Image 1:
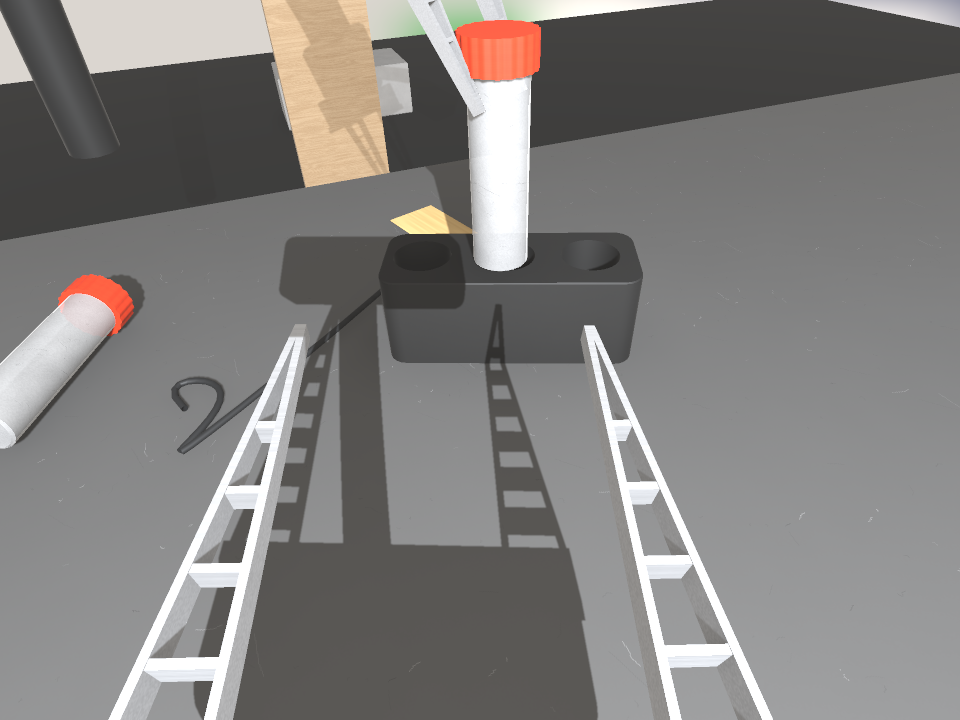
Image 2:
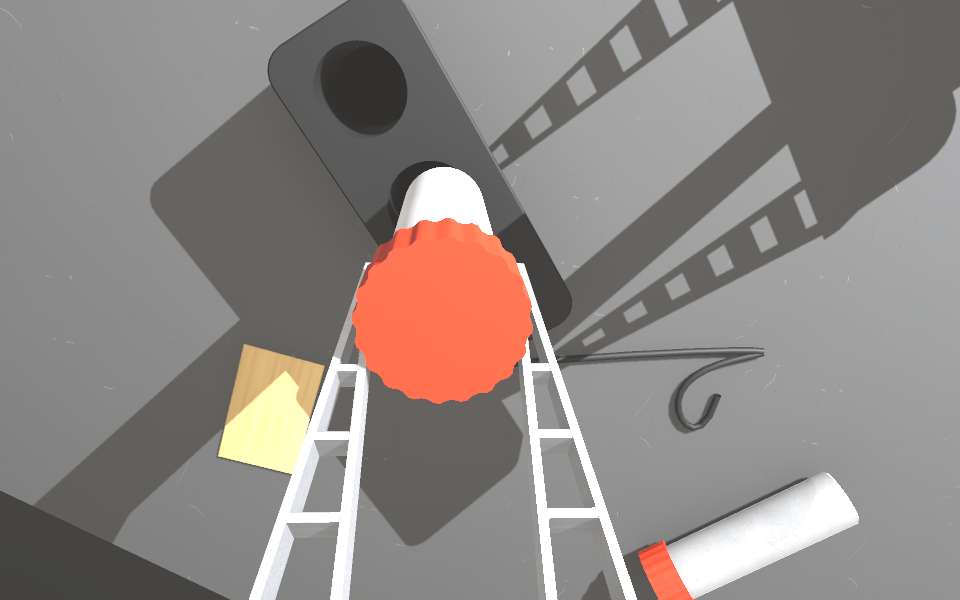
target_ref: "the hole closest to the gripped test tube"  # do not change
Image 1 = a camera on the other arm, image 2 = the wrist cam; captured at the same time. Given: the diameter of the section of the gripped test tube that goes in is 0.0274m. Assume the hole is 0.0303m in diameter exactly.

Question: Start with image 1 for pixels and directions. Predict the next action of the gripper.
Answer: Move the gripped test tube 0.0027 m right and 0.0035 m away from the camera. Then slide it straight in.
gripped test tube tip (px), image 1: (500, 258)
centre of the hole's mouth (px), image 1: (505, 255)
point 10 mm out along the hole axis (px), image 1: (505, 237)
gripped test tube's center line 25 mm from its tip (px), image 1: (499, 213)
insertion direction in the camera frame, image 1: [0.03, 0.76, 0.65]
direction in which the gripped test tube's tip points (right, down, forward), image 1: [0.03, 0.76, 0.65]
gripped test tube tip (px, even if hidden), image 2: (444, 206)
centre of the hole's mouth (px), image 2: (431, 205)
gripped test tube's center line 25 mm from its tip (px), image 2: (443, 223)
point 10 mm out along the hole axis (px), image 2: (430, 211)
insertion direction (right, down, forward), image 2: [-0.05, -0.35, 0.93]
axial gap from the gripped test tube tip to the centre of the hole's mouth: 0.0002 m
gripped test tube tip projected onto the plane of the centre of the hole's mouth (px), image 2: (444, 206)
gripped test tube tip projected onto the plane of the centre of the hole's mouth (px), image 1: (500, 258)
